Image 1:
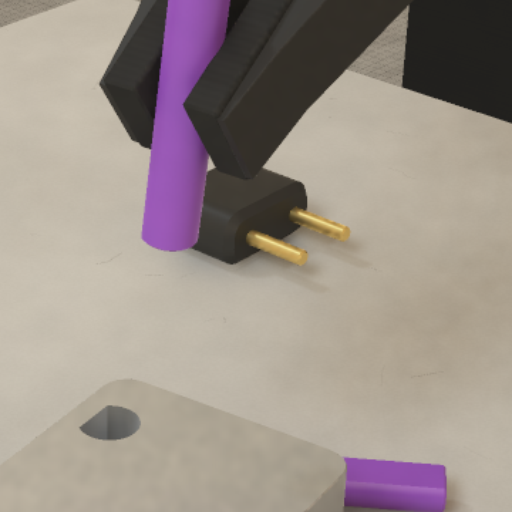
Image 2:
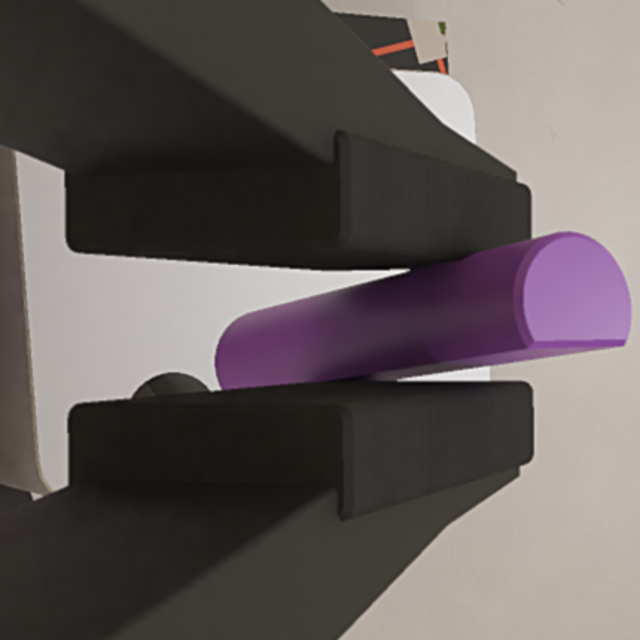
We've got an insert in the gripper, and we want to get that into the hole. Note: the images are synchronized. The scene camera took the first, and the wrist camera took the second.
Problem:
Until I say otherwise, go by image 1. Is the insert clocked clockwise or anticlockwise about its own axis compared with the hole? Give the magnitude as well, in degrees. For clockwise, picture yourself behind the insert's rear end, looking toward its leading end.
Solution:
clockwise, 4 degrees

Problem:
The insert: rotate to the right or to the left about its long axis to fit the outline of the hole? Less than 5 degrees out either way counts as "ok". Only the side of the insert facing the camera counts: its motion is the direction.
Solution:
ok

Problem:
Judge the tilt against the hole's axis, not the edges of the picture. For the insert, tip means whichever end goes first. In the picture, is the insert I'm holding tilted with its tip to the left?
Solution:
Yes

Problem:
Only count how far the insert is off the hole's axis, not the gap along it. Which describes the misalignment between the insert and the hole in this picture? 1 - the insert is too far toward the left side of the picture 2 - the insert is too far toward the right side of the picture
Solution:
2

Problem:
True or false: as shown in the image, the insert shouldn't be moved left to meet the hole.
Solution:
False

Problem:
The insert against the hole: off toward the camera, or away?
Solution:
away

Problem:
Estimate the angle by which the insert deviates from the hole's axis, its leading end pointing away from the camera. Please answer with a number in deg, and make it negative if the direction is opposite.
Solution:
3

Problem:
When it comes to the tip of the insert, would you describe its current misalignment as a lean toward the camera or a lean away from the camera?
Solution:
Away
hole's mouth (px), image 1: (109, 422)
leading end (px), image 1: (168, 237)
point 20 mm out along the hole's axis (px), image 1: (109, 337)
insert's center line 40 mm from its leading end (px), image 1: (192, 45)
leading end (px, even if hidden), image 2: (264, 364)
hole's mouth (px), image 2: (173, 420)
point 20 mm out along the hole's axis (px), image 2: (241, 429)
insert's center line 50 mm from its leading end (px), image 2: (557, 308)
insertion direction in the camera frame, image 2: [-0.66, 0.00, 0.75]
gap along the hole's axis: 41.7 mm
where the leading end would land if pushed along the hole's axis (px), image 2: (113, 358)
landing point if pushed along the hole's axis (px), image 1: (164, 420)

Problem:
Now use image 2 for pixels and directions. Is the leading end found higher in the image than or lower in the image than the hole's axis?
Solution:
higher
